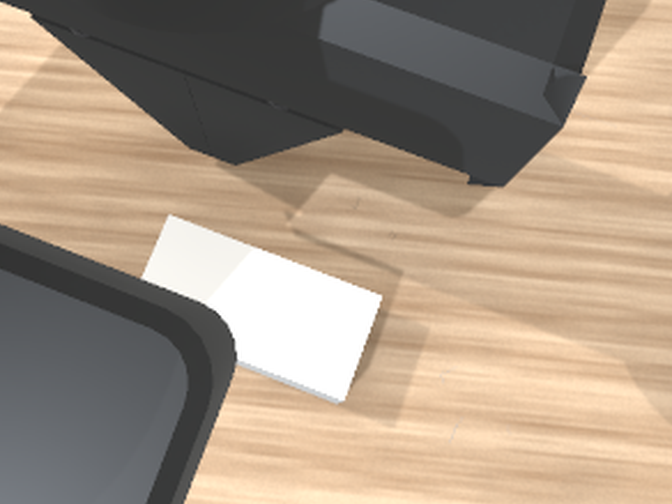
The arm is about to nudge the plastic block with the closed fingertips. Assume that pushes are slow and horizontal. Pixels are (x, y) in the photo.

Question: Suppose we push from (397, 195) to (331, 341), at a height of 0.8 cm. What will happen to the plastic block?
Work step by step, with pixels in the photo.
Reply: In the photo, it goes mostly down.
The center of mass is at (253, 310).
The push's line passes right of the center of mass.
Pushing down, right of the center of mass, turns it clockwise.
Answer: It slides, and turns clockwise by about 30° (seen from above).
